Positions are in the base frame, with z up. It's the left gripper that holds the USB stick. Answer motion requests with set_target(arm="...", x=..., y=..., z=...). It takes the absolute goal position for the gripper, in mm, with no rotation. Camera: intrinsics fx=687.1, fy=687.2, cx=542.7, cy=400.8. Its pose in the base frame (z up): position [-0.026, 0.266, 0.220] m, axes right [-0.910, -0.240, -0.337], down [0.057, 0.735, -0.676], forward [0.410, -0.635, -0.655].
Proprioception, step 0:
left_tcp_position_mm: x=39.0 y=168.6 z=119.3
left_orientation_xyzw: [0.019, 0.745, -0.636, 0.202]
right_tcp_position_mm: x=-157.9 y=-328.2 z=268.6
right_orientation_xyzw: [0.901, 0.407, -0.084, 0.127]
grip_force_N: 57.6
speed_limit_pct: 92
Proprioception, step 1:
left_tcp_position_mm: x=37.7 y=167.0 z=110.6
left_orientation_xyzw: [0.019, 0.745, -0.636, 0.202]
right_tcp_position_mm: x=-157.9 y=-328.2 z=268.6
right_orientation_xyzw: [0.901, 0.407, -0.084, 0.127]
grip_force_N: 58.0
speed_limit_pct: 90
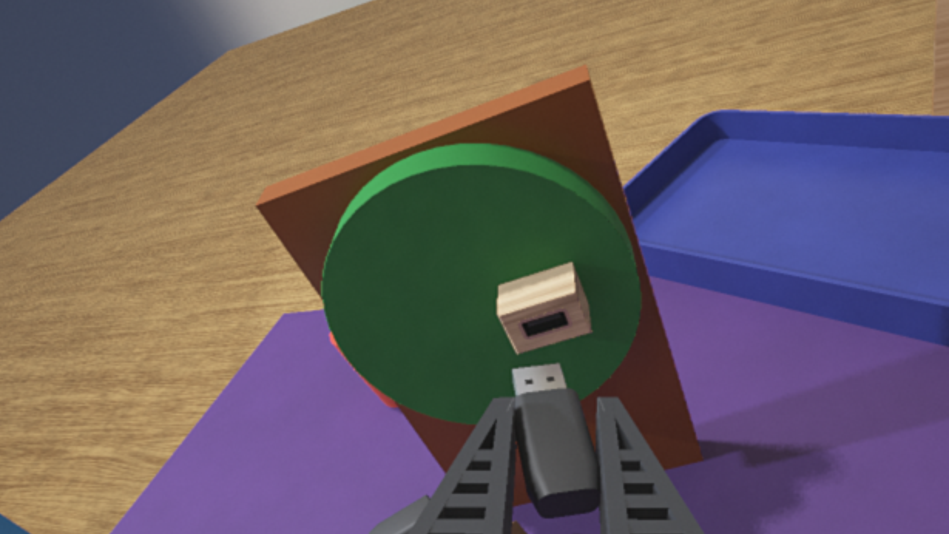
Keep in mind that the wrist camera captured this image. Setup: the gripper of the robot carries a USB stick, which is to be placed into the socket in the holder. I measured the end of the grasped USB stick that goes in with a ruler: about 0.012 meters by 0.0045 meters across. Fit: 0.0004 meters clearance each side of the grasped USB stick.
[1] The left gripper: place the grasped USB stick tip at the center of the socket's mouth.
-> set_target(arm="left", x=43.3, y=142.7, z=106.0)
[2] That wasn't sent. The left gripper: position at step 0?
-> x=39.0 y=168.6 z=119.3
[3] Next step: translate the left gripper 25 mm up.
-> set_target(arm="left", x=37.7, y=167.0, z=135.6)
